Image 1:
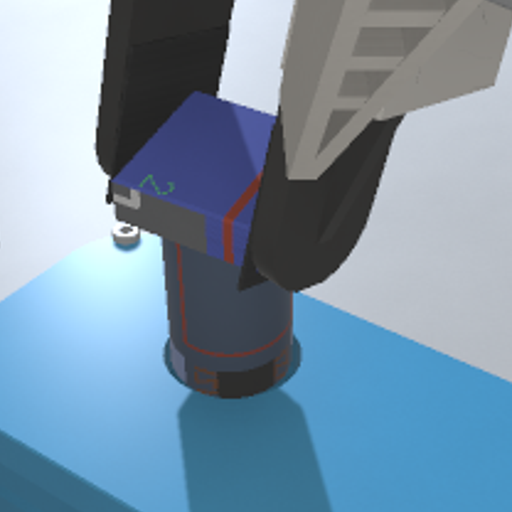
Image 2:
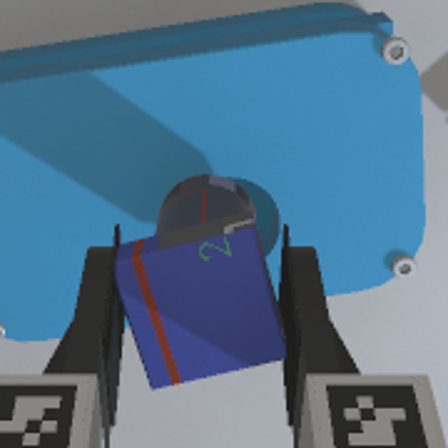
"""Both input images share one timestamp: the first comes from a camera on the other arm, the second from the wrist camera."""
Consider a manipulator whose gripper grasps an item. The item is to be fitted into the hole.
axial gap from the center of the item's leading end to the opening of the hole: 3.6 mm

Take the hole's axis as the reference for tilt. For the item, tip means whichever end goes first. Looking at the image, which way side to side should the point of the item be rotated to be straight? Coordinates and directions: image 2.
Left

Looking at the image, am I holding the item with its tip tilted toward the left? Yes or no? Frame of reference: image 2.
No
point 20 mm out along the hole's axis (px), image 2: (235, 274)
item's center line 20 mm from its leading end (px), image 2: (205, 253)
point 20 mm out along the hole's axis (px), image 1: (230, 260)

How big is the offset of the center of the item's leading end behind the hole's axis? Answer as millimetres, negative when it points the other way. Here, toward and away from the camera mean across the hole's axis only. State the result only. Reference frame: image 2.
-5.1

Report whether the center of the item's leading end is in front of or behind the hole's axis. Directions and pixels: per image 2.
in front

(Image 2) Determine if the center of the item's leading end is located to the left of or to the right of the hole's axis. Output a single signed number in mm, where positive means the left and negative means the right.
+3.4

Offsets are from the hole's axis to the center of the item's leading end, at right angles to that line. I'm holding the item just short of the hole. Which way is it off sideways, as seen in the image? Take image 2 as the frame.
Left.
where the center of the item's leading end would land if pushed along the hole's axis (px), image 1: (231, 375)

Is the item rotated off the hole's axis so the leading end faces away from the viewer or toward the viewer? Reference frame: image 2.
away
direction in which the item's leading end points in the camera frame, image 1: [0.11, 0.72, 0.68]
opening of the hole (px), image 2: (225, 227)
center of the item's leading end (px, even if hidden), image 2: (207, 217)
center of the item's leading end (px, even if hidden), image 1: (231, 359)
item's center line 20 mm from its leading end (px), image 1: (228, 277)
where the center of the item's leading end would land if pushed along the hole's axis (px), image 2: (206, 210)
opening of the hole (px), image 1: (232, 353)
